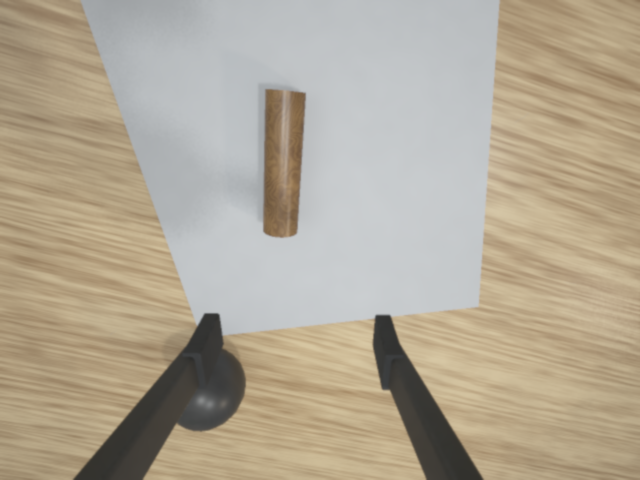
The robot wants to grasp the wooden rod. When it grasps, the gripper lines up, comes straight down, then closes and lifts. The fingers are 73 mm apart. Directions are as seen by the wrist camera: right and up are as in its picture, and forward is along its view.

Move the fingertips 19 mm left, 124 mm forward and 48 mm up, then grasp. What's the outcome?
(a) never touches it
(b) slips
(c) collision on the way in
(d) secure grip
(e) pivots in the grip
d
